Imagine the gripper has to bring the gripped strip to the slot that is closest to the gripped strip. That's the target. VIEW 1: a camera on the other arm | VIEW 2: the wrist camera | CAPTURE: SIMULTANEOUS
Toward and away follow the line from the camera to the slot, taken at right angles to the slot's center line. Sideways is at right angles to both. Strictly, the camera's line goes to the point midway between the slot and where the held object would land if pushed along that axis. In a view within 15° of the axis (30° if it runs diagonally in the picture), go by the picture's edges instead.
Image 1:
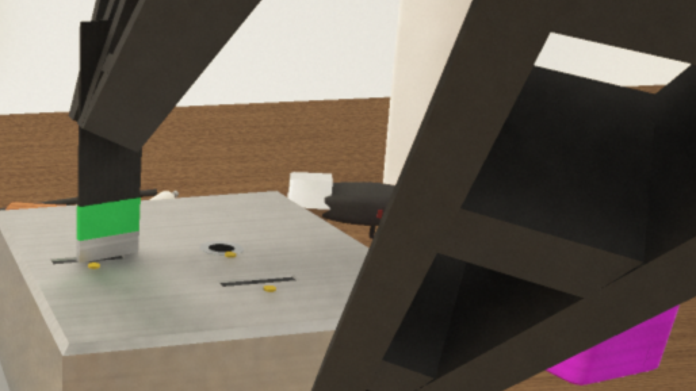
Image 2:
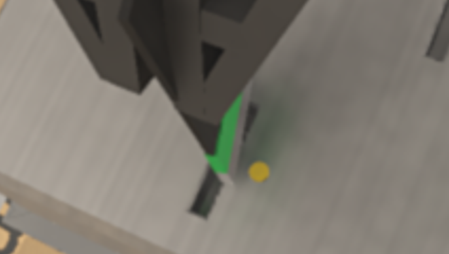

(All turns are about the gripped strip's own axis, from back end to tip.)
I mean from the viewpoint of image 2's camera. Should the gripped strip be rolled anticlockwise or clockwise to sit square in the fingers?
clockwise
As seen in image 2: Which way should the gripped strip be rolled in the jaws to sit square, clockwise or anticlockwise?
clockwise
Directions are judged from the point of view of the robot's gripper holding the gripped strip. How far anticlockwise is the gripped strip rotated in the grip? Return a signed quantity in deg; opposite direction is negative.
14
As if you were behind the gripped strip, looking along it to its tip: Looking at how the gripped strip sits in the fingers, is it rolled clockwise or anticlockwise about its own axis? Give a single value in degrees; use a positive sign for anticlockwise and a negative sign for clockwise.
14
